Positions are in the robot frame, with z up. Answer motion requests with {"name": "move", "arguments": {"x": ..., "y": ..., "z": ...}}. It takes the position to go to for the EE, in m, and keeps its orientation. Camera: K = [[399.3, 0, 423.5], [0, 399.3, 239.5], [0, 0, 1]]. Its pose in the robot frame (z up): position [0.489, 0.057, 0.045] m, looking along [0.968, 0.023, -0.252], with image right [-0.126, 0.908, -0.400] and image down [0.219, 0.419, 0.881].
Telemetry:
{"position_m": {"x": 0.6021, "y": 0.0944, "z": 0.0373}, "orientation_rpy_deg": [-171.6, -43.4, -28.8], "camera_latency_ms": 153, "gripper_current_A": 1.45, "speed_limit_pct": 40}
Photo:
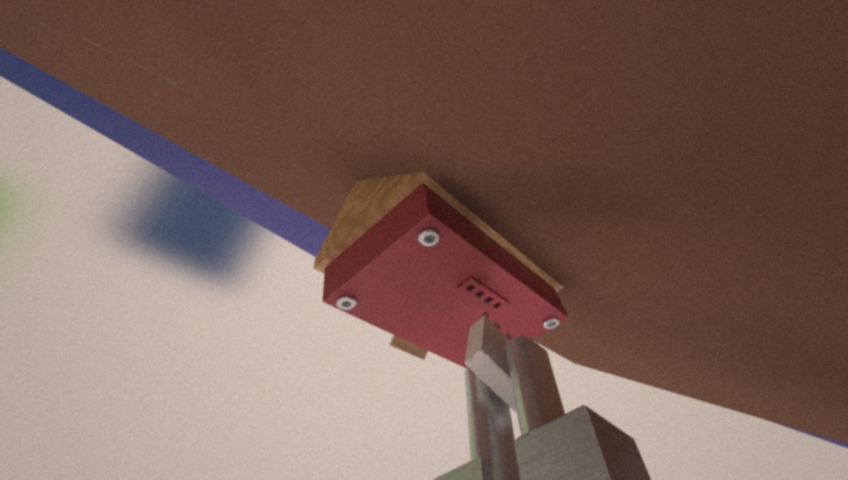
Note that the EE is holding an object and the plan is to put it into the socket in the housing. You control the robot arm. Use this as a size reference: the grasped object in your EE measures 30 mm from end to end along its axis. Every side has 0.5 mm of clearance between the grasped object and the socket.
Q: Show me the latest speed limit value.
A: 40%

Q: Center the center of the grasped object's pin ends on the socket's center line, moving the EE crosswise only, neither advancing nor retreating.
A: {"name": "move", "arguments": {"x": 0.5997, "y": 0.0905, "z": 0.0374}}

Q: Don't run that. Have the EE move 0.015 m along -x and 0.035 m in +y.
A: {"name": "move", "arguments": {"x": 0.5871, "y": 0.1294, "z": 0.0373}}
